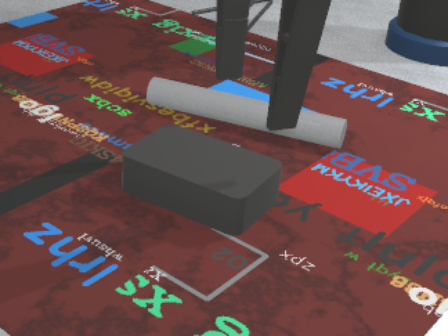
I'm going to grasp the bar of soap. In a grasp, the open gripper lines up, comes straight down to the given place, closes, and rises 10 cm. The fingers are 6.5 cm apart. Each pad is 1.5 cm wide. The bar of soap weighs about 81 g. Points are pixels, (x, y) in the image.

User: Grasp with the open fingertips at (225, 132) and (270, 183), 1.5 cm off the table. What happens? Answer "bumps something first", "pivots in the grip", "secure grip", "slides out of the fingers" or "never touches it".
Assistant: bumps something first
